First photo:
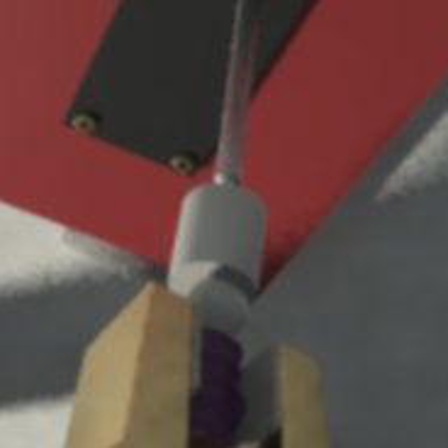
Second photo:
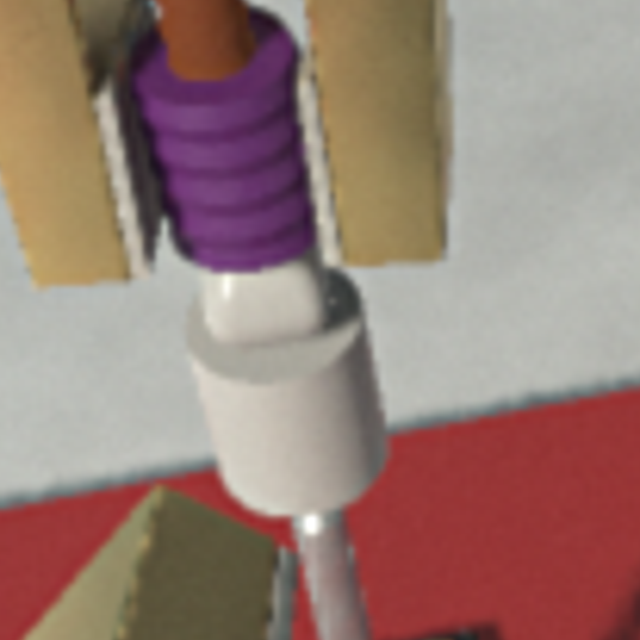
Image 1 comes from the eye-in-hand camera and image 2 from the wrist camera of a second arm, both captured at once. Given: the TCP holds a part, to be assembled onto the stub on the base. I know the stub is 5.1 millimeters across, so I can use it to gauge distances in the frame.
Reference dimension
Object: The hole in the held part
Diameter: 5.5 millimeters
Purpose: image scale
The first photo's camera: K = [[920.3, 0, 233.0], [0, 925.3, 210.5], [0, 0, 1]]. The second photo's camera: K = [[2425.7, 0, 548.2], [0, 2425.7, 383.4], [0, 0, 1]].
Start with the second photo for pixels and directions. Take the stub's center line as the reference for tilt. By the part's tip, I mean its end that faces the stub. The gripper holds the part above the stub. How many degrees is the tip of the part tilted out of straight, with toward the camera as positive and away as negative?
-6°
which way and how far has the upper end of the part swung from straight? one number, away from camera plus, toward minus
-6°
